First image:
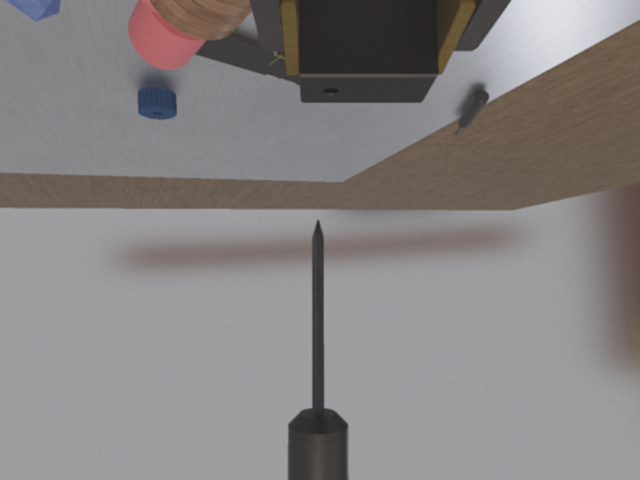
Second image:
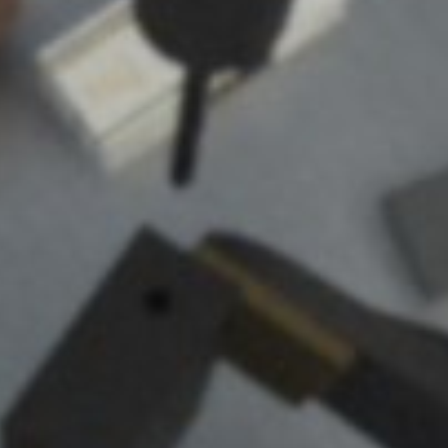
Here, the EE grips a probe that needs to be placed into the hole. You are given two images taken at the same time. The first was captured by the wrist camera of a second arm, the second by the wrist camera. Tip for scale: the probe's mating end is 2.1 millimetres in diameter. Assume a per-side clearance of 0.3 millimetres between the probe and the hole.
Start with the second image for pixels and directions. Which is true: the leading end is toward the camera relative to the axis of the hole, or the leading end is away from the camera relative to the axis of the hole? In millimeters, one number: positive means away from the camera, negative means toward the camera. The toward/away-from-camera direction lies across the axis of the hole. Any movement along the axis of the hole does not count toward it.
+3
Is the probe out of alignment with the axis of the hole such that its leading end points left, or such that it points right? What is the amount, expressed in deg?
right, 1°
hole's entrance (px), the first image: [330, 91]
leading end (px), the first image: [318, 219]
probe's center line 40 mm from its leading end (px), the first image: [318, 453]
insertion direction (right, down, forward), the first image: [0.00, -0.99, 0.10]
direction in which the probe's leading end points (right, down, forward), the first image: [0.00, -1.00, 0.08]
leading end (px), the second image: [178, 188]
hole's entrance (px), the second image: [157, 299]
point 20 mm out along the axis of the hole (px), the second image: [172, 230]
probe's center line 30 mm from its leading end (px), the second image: [205, 33]
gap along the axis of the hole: 23 mm
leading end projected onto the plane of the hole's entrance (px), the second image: [160, 272]
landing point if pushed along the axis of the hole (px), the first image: [318, 94]
